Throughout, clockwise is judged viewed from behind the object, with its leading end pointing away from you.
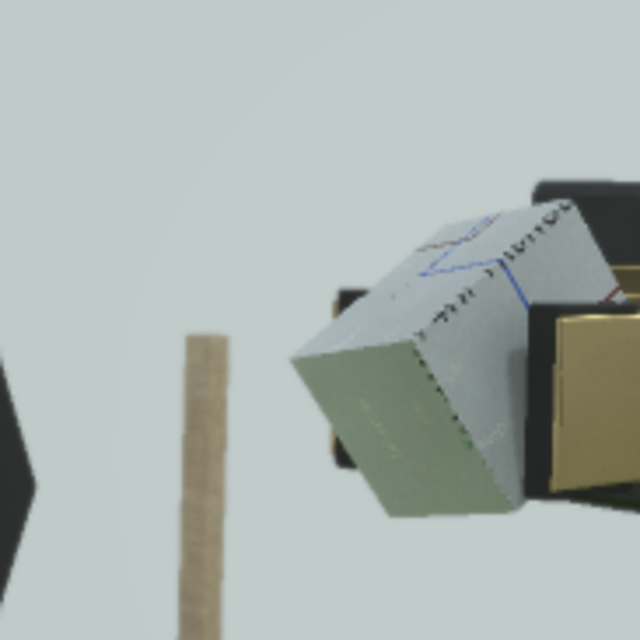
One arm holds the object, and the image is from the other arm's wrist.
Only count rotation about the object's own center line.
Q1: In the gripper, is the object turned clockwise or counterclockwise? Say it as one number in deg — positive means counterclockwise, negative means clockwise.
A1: -11
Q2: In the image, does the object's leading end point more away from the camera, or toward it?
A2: Toward
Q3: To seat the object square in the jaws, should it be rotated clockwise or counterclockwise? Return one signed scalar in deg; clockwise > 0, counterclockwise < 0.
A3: -11
